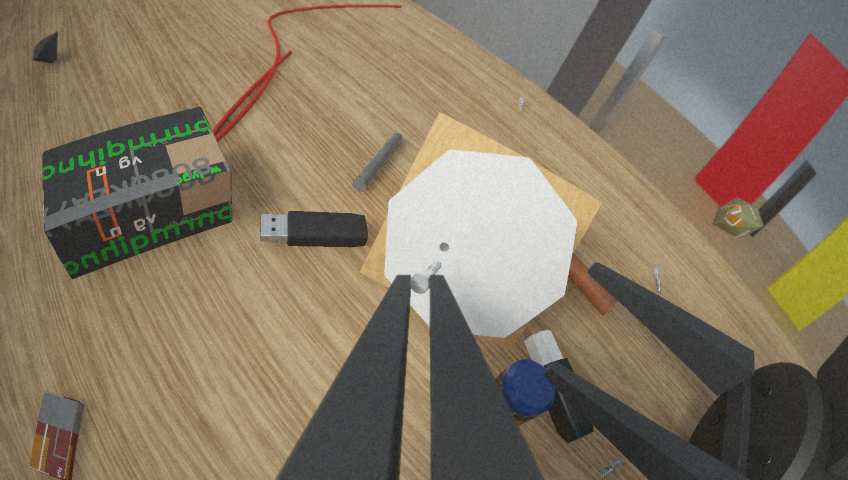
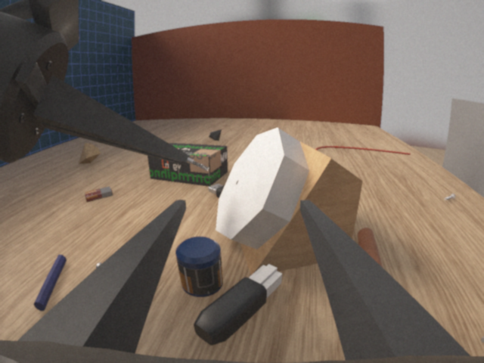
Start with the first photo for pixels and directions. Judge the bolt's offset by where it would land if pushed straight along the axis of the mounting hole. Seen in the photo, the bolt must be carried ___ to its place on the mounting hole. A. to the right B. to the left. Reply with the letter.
A
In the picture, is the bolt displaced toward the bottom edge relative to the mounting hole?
Yes
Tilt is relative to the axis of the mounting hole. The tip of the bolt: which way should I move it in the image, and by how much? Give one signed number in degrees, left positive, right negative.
9.2°
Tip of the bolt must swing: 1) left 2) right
1
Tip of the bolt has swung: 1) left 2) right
2
